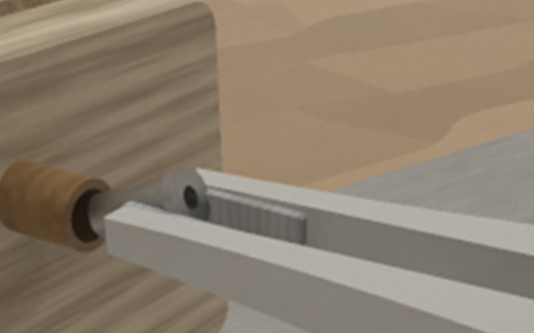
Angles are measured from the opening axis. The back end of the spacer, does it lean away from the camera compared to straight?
No

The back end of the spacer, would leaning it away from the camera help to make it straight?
Yes

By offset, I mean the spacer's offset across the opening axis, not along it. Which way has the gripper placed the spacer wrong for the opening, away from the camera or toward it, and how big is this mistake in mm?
Away from the camera, 2 mm.

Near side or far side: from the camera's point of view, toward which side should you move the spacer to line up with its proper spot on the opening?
Near side

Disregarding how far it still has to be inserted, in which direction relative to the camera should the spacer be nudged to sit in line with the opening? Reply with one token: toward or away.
toward

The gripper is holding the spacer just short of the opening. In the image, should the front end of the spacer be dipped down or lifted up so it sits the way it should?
up

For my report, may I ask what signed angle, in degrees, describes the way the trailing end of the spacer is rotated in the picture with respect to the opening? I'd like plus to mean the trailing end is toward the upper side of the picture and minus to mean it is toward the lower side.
+21°
